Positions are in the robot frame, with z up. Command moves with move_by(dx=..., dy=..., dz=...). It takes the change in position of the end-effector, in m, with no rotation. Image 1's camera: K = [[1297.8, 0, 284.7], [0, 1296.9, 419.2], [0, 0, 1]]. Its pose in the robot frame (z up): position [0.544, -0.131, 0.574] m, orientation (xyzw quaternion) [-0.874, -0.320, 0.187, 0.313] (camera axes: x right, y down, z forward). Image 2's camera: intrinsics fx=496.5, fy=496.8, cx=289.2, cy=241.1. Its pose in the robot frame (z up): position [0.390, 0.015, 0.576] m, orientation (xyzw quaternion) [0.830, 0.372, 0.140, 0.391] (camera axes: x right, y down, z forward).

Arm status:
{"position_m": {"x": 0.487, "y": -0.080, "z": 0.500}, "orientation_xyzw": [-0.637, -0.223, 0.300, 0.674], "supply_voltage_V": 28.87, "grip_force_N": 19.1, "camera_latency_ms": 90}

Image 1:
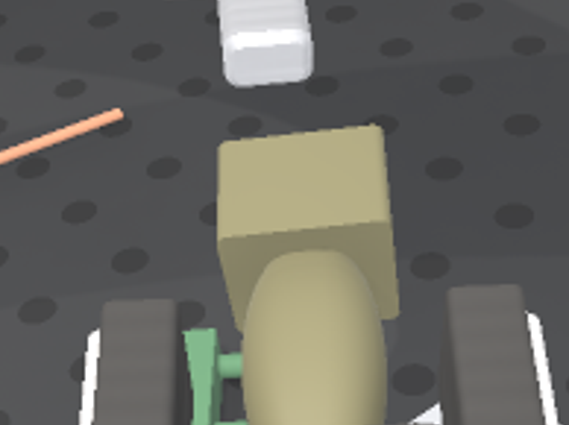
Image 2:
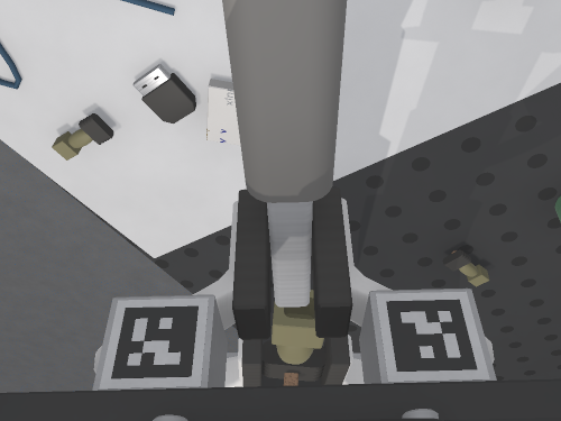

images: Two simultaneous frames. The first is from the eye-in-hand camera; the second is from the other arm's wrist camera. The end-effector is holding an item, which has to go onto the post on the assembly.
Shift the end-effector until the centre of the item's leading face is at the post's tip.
move_by(dx=-0.010, dy=0.007, dz=0.005)
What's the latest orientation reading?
[-0.637, -0.223, 0.300, 0.674]
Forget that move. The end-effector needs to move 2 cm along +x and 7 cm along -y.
move_by(dx=0.020, dy=-0.070, dz=0.000)
